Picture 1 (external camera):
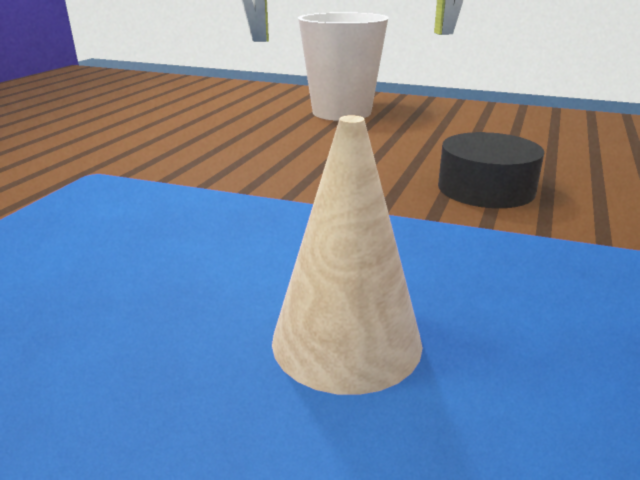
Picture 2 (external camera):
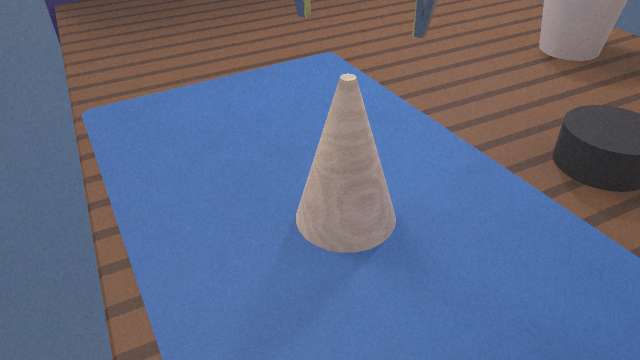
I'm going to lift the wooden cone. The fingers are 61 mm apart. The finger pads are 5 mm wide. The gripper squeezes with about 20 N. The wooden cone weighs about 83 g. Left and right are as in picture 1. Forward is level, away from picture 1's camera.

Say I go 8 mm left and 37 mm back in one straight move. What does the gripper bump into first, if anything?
Nothing
